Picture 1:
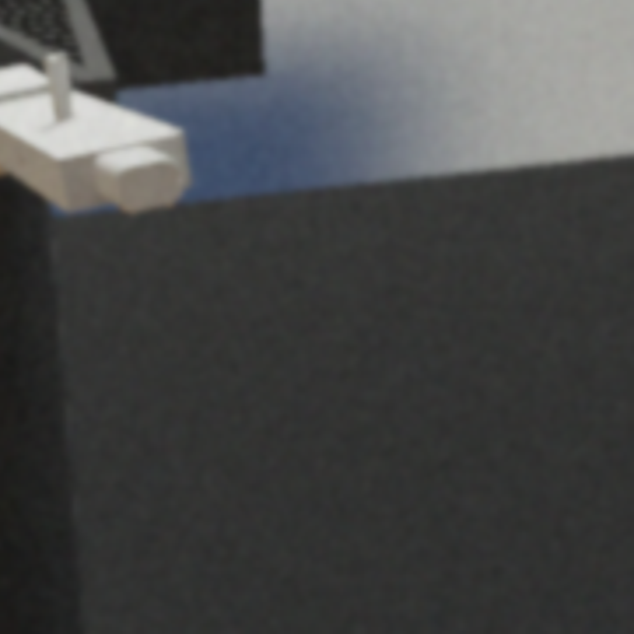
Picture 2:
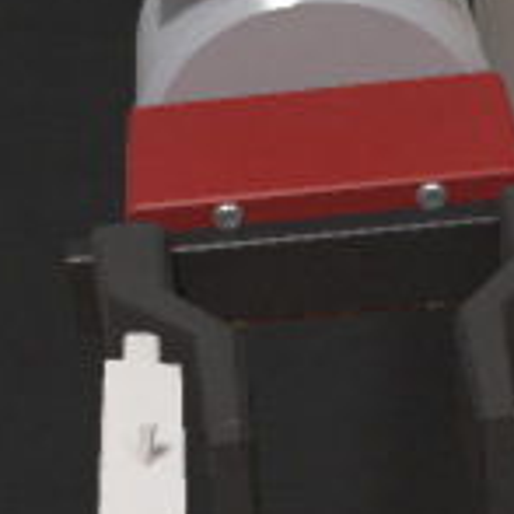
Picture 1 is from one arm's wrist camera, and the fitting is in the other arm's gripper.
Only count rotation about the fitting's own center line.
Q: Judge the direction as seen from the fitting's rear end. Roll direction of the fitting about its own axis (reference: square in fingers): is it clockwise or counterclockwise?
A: Clockwise

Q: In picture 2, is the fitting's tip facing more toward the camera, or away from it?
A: Away

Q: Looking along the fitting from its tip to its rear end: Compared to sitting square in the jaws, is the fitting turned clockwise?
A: No
